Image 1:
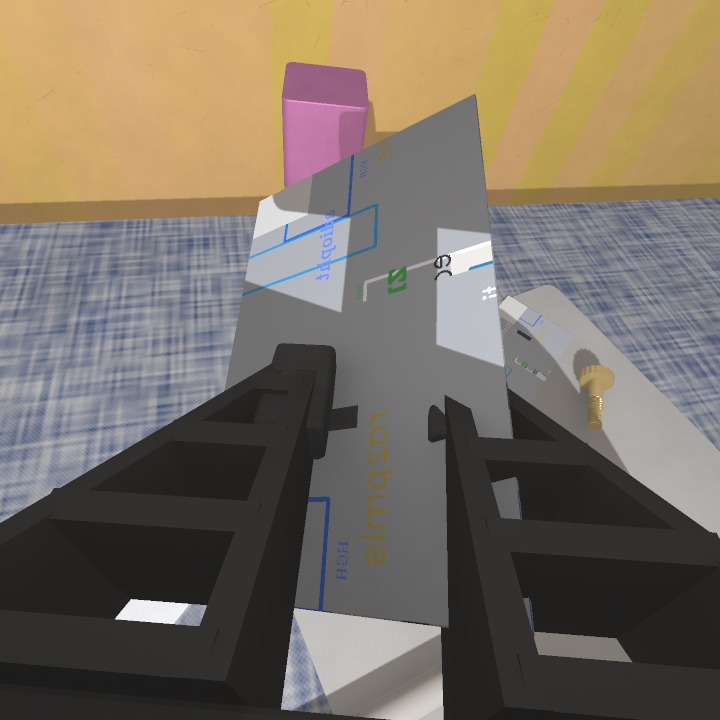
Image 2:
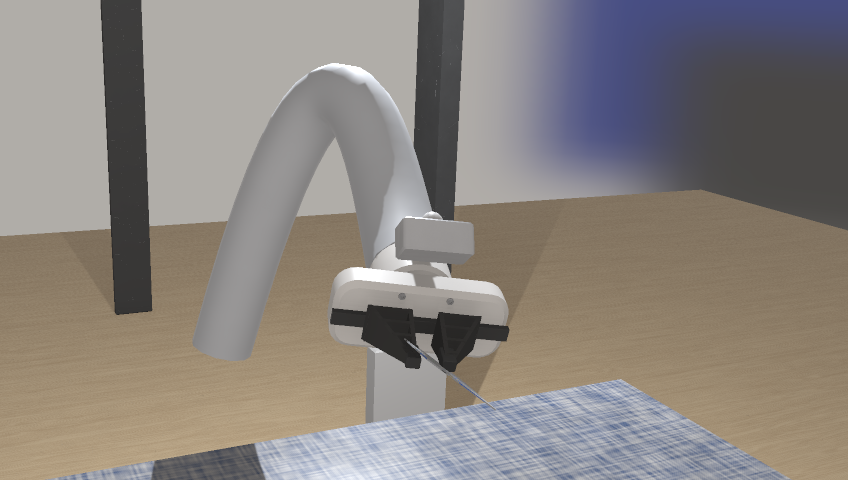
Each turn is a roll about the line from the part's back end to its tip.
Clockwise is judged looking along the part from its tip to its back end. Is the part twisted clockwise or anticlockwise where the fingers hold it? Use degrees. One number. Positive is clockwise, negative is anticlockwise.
30.2
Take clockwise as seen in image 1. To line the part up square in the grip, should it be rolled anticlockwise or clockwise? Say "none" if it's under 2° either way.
Clockwise
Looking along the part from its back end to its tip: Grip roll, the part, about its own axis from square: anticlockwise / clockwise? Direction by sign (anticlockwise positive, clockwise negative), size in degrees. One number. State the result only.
30.2
